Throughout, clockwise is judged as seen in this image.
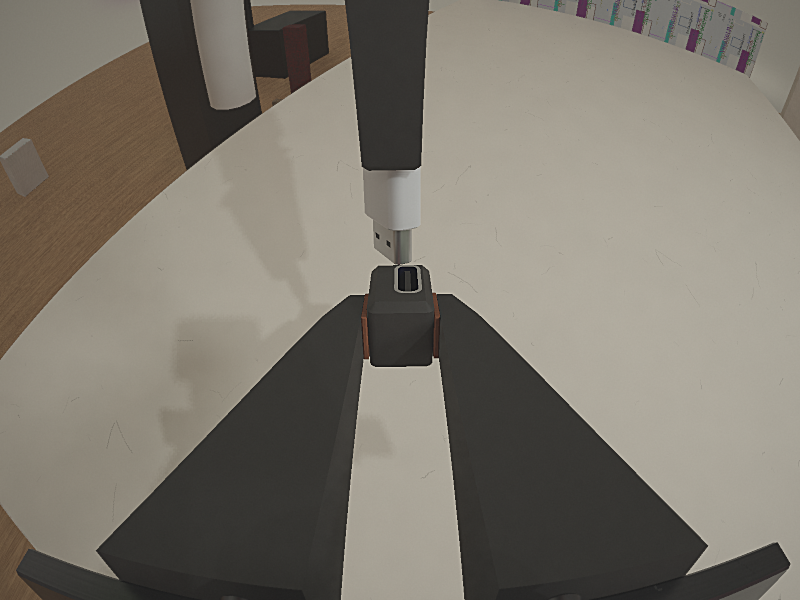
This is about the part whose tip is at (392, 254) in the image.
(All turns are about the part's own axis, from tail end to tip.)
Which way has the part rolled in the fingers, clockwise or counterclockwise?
Counterclockwise
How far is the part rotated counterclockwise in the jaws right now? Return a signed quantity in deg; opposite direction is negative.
27
